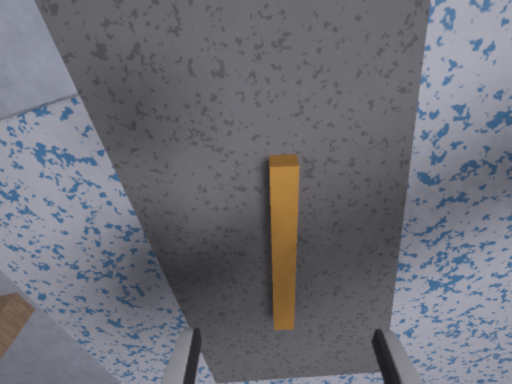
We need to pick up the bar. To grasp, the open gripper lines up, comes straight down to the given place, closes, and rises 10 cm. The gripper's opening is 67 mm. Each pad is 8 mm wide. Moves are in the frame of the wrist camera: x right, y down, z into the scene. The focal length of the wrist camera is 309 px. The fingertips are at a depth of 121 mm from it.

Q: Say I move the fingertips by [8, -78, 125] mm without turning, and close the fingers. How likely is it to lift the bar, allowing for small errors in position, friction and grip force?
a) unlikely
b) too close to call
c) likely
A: c

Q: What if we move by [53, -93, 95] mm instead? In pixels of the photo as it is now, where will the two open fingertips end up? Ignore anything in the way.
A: [301, 138] and [397, 137]

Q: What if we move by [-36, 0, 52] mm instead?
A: [154, 291] and [273, 291]

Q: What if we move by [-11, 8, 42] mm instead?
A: [194, 312] and [321, 313]

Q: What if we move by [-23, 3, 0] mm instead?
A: [143, 340] and [314, 341]

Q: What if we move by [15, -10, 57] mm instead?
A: [243, 271] and [360, 271]

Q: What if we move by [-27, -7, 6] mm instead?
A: [137, 310] and [300, 310]
